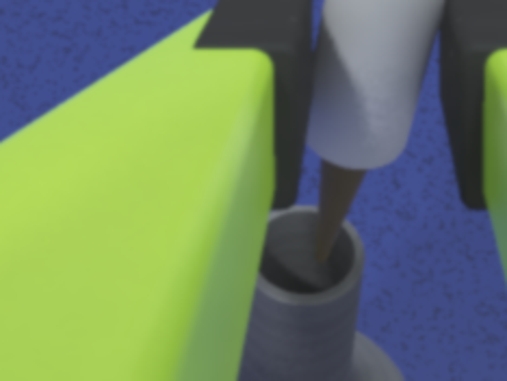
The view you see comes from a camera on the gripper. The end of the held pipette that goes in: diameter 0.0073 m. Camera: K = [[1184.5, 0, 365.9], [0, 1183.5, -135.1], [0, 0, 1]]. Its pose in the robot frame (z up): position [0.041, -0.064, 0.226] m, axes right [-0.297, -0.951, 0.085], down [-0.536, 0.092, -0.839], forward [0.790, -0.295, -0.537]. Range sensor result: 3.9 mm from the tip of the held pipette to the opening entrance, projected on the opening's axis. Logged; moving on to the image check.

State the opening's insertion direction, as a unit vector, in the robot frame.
[0.00, 0.00, -1.00]
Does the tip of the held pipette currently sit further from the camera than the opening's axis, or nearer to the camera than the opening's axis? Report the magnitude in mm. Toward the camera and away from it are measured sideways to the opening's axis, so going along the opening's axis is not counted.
Nearer, 4.1 mm
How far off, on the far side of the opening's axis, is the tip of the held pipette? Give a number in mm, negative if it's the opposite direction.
-4.1
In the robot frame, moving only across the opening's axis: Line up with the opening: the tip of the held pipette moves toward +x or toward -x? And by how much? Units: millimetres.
+x, 4.6 mm
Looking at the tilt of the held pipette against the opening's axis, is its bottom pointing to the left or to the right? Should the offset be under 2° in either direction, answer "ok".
Left
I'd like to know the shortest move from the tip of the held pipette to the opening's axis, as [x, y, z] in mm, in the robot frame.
[4.6, 0.8, 0.0]
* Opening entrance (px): (304, 251)
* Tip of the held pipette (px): (320, 258)
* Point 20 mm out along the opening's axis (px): (313, 144)
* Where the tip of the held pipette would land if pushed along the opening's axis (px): (318, 277)
